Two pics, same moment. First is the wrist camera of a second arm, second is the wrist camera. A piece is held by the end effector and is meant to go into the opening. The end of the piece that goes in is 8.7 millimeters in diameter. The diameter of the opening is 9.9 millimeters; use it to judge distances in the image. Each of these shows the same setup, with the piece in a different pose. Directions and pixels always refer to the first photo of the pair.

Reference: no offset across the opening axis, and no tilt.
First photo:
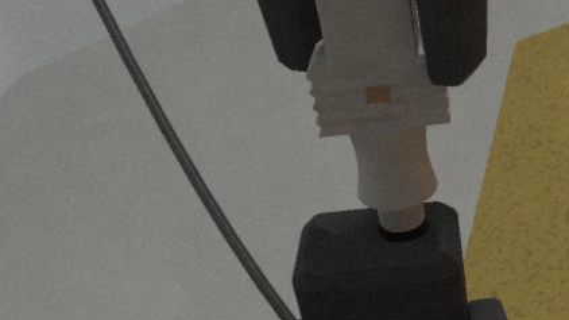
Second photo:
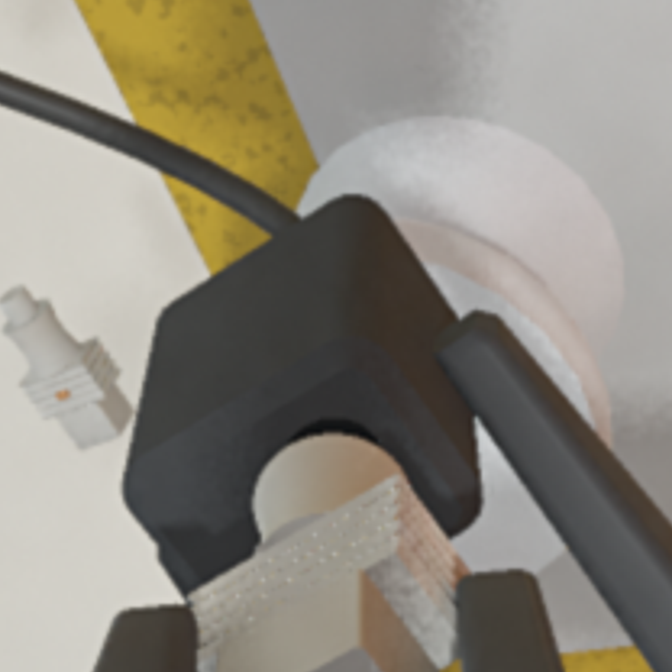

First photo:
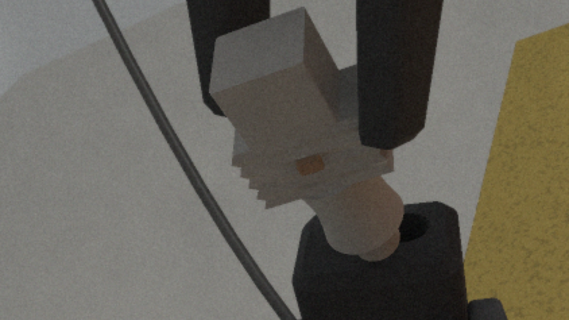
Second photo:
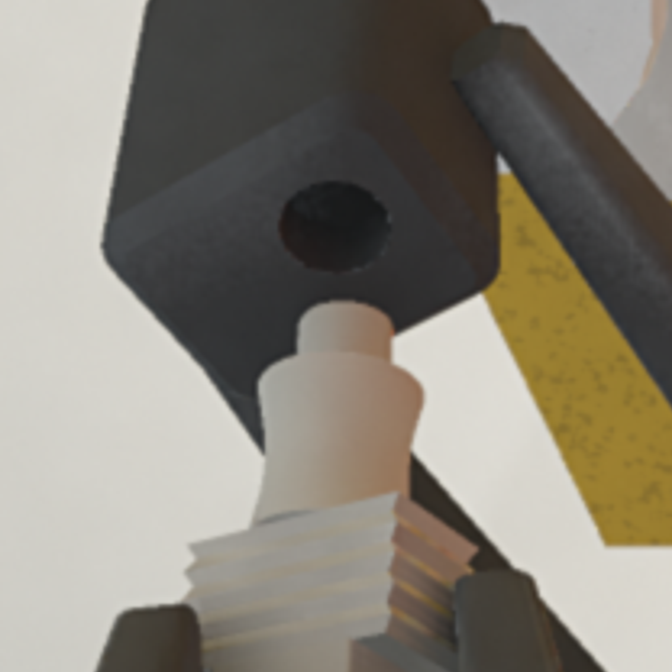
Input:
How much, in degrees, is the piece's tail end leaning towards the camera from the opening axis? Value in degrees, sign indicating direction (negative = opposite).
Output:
14
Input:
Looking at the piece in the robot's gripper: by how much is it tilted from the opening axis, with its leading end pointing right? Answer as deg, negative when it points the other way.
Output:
15

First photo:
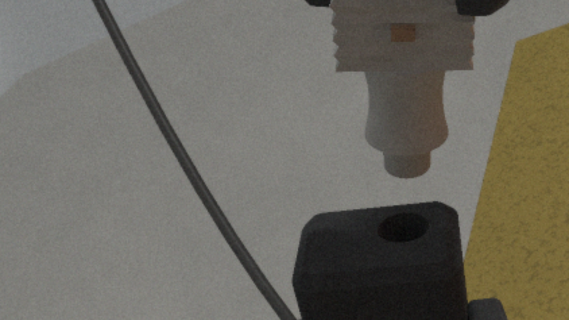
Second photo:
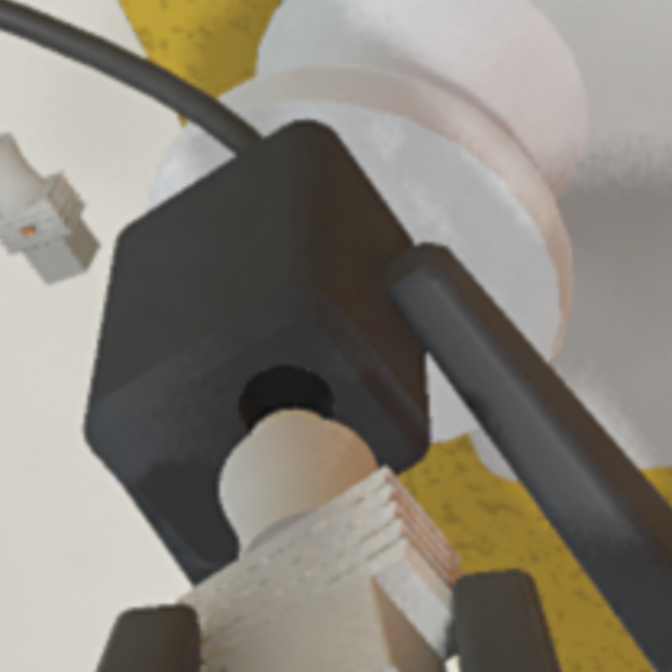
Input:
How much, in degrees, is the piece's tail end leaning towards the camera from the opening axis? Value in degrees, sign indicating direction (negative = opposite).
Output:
4
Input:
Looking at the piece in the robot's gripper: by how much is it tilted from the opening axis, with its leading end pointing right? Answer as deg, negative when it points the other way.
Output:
-6

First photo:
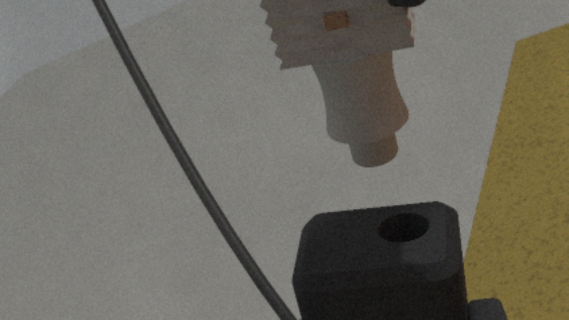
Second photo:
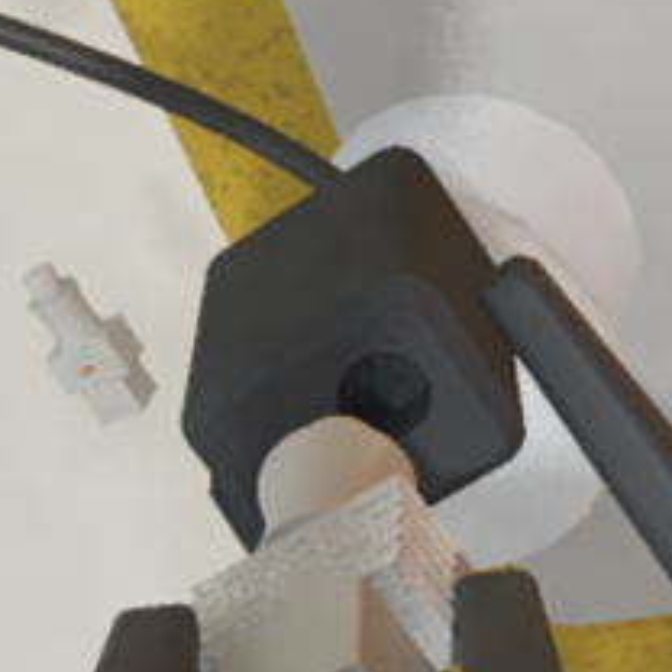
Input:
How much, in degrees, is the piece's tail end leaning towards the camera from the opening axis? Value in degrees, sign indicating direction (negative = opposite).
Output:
2
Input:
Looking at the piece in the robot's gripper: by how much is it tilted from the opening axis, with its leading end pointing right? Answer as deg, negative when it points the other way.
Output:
3

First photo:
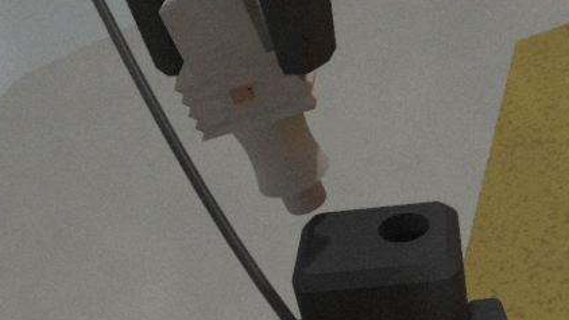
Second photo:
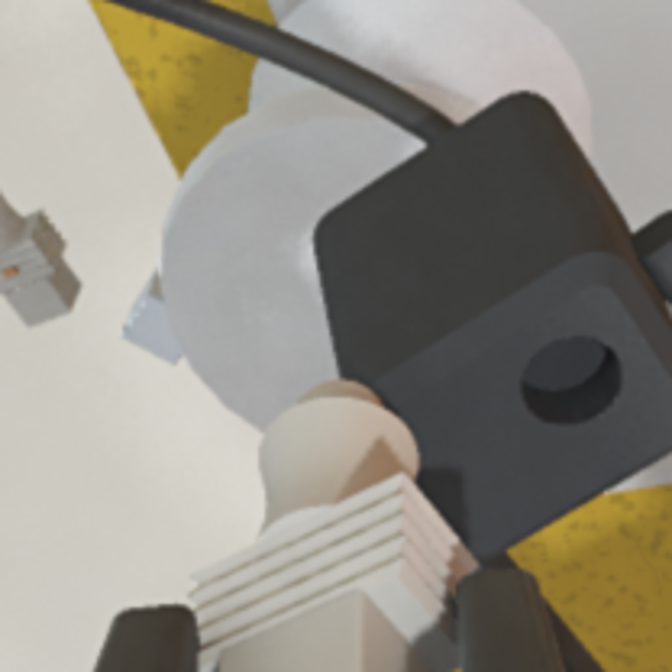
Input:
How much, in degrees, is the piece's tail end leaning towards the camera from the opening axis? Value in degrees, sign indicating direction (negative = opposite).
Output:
1
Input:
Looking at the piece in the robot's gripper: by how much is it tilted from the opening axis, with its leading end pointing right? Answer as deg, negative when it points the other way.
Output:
10

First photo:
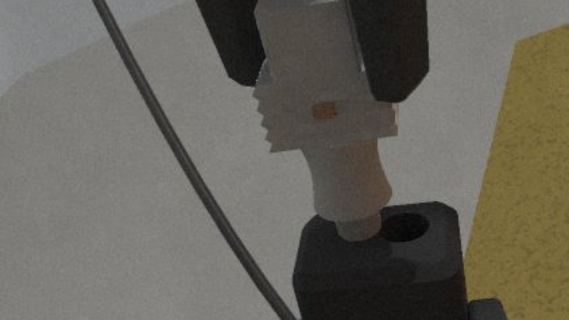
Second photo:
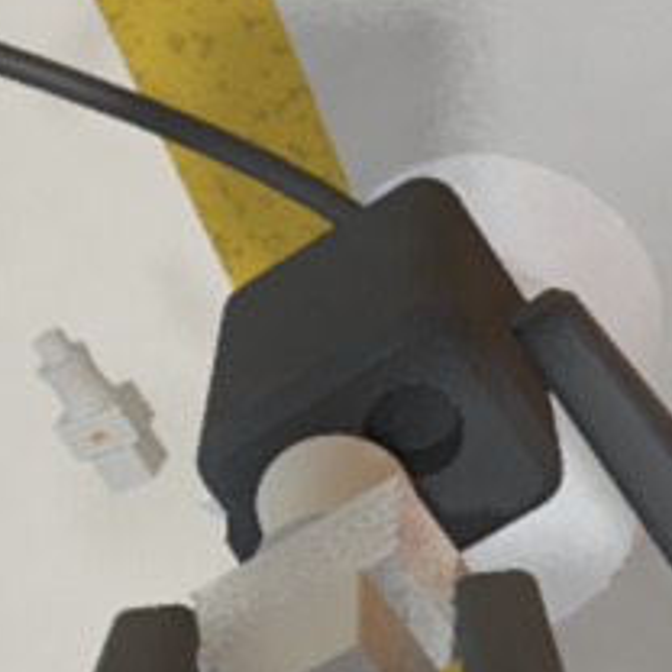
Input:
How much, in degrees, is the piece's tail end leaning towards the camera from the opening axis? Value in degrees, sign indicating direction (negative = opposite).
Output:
1
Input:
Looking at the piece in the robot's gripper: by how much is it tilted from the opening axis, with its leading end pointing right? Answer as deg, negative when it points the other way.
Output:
2
